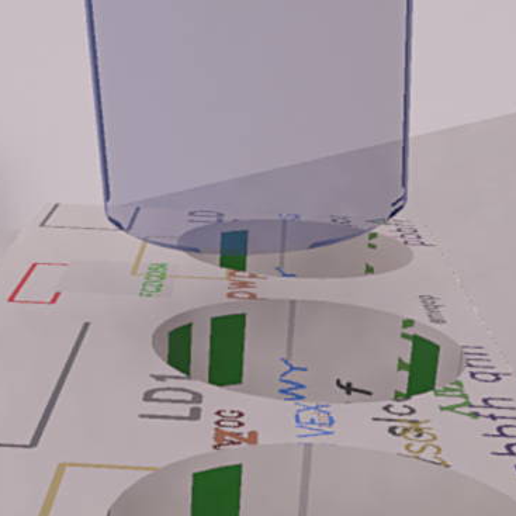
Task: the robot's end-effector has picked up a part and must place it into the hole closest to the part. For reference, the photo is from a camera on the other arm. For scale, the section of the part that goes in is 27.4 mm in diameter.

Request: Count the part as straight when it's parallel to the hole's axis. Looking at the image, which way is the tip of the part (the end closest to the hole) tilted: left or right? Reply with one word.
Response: right
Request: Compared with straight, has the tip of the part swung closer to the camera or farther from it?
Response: farther
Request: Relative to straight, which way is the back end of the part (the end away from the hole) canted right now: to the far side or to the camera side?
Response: Camera side
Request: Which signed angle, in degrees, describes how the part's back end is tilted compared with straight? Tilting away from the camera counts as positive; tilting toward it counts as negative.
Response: -5°
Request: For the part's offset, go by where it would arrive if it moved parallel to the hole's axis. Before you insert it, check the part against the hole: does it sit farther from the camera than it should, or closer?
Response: Farther
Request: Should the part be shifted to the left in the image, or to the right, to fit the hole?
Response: It should be shifted to the right.
